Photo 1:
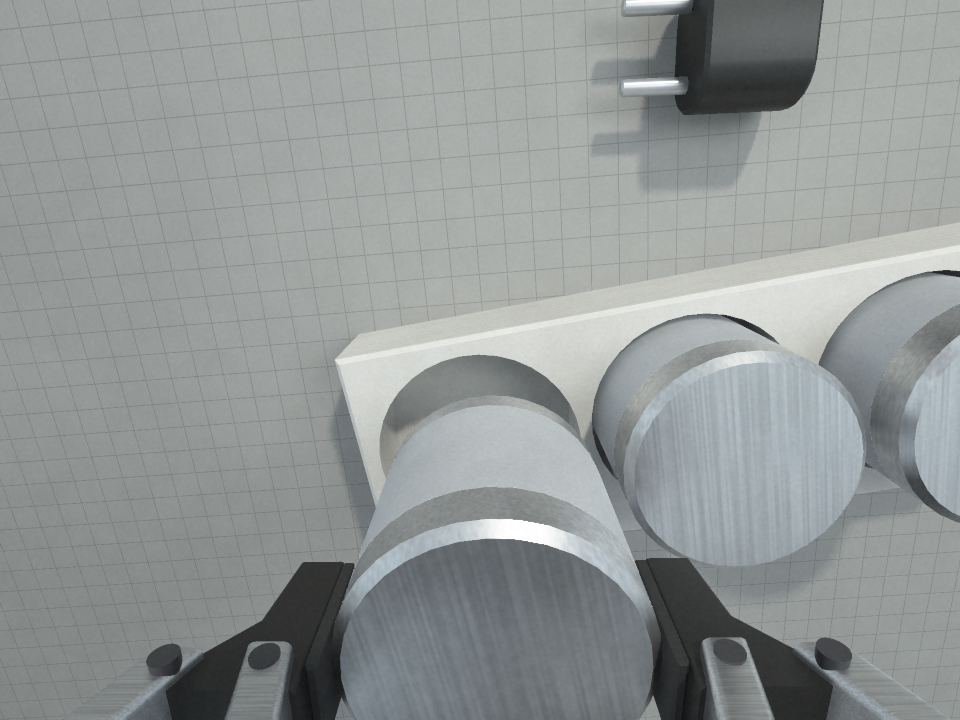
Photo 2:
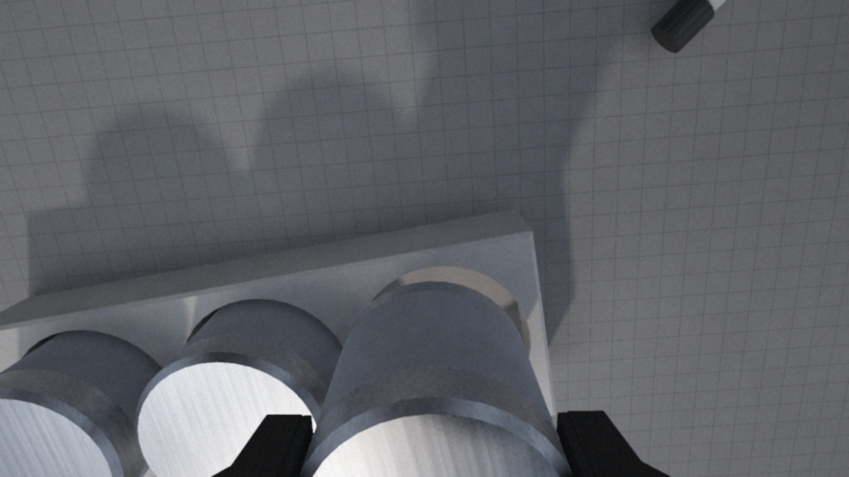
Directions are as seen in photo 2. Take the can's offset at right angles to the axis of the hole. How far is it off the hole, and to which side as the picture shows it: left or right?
3.4 mm to the left

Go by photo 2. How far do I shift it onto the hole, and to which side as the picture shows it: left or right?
3.4 mm to the right

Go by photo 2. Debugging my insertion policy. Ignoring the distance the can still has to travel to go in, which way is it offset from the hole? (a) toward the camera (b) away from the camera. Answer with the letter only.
a

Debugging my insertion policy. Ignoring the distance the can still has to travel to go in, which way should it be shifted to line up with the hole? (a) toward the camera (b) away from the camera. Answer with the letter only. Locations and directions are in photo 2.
b

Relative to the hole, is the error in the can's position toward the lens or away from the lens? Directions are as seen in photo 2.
Toward the lens
